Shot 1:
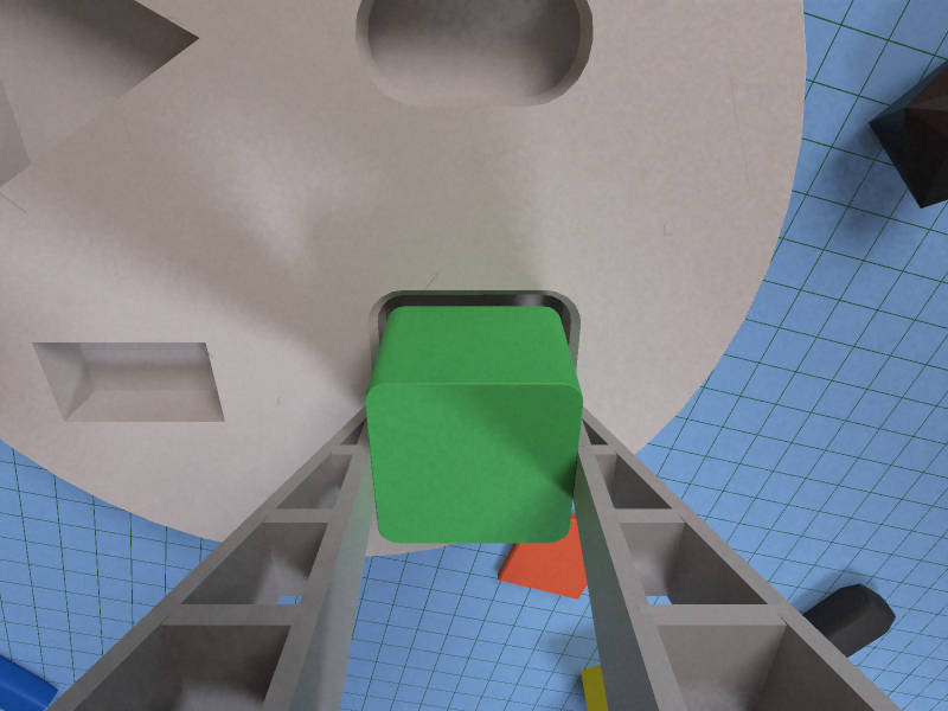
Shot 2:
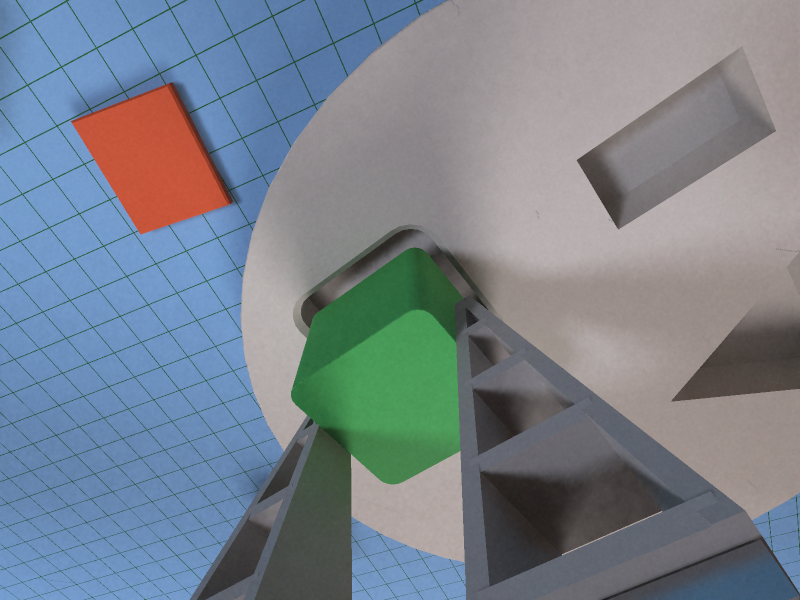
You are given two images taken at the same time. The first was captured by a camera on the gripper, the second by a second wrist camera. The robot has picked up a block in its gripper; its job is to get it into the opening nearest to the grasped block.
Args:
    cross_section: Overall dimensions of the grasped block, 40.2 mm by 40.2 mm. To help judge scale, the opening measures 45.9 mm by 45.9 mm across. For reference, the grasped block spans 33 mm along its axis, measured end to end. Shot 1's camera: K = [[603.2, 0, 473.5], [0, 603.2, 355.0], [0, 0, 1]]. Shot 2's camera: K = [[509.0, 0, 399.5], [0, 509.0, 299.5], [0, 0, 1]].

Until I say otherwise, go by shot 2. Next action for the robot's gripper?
It's lined up and straight, so guide it straight in.
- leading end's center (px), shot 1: [473, 381]
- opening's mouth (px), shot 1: [474, 383]
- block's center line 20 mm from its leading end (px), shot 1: [473, 430]
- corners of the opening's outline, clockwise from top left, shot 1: [374, 298], [574, 298], [560, 456], [388, 456]
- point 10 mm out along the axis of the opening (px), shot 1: [474, 406]
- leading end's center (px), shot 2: [403, 330]
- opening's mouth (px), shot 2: [400, 325]
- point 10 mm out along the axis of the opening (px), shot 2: [400, 344]
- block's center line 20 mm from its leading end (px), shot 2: [403, 372]
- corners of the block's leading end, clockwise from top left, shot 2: [306, 320], [417, 241], [498, 341], [392, 405]
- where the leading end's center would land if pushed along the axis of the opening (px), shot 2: [403, 328]
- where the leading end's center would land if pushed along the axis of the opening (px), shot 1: [473, 378]
